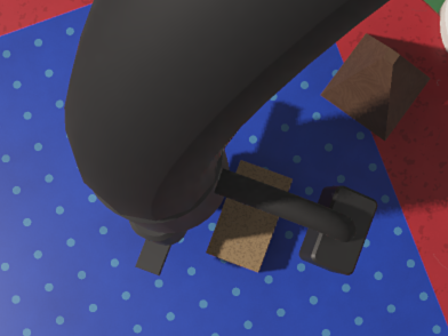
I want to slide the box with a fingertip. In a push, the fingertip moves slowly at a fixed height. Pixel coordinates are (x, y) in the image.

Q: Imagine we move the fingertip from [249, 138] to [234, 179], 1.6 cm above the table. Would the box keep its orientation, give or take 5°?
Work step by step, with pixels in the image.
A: In the image, it goes mostly down.
The center of mass is at [249, 216].
The push's line passes left of the center of mass.
Pushing down, left of the center of mass, turns it counterclockwise.
Answer: No
